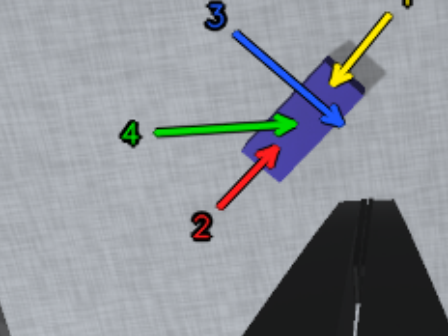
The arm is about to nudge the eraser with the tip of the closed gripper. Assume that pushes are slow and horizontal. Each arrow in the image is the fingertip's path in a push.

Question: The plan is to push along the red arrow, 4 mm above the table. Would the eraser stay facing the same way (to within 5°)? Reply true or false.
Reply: true
